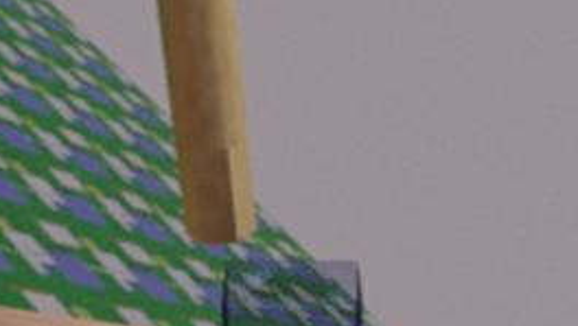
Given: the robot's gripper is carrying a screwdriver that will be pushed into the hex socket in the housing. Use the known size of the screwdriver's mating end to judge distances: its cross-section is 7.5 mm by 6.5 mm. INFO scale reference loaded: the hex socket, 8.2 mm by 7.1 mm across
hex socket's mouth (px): [292, 283]
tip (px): [221, 235]
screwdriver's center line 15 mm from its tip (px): [205, 90]
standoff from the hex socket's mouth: 2 mm
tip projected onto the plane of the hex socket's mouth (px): [222, 252]

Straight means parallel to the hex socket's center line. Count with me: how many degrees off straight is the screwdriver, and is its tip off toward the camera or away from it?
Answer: 2 degrees, toward the camera.

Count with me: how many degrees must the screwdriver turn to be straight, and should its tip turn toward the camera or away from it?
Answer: 2 degrees, away from the camera.
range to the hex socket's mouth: 11.7 cm

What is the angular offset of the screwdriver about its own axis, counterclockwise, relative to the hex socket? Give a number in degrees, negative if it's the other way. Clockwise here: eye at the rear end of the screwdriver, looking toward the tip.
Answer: 0

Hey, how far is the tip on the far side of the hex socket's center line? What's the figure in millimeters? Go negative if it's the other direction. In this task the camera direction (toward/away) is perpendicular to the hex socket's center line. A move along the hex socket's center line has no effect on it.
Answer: 8

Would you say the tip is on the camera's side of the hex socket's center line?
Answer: no
